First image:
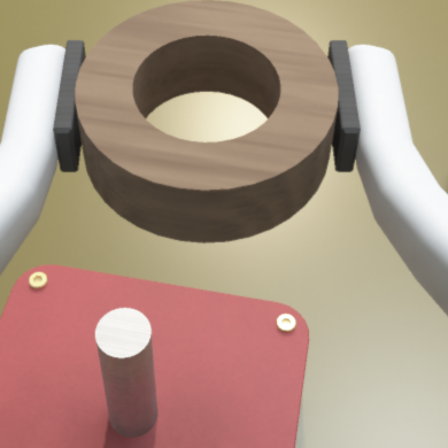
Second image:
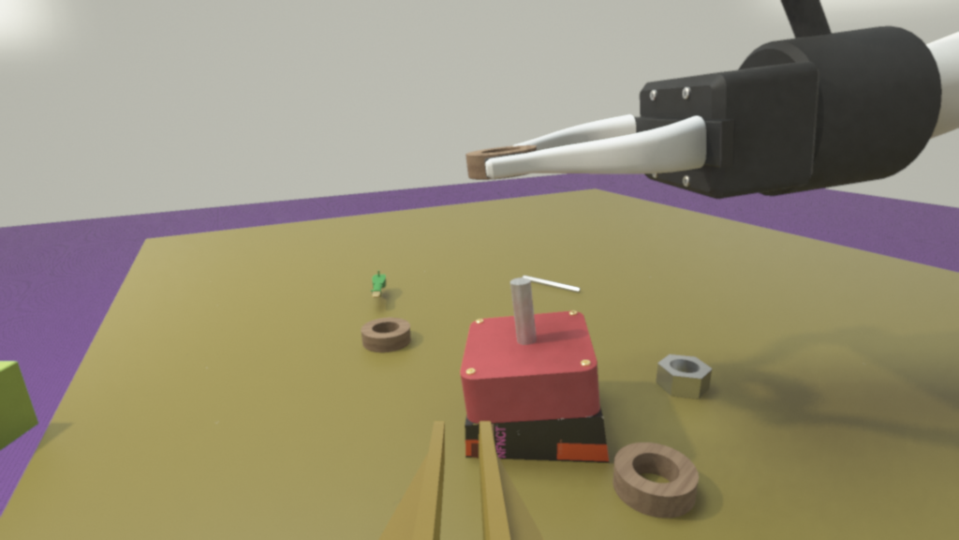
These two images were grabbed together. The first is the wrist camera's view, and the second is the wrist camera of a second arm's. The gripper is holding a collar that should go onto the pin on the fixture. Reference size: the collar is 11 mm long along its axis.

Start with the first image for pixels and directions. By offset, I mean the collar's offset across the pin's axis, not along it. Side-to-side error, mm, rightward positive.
15.0 mm

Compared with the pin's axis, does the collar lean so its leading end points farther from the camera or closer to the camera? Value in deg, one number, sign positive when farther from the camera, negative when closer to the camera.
1
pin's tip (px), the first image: (123, 332)
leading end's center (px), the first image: (206, 142)
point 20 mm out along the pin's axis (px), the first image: (115, 269)
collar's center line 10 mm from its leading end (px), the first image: (206, 92)
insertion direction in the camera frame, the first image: [0.00, 0.69, 0.72]
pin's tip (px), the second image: (520, 281)
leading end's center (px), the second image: (503, 173)
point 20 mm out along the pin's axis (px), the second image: (516, 242)
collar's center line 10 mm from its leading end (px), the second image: (501, 152)
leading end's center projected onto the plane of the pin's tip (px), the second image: (514, 272)
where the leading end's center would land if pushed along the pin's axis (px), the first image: (206, 330)

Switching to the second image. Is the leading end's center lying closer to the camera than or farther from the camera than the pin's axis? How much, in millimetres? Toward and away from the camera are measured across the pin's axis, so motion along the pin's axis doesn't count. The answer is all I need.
farther, 14.8 mm

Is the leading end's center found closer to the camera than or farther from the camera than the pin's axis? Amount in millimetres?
farther, 14.8 mm
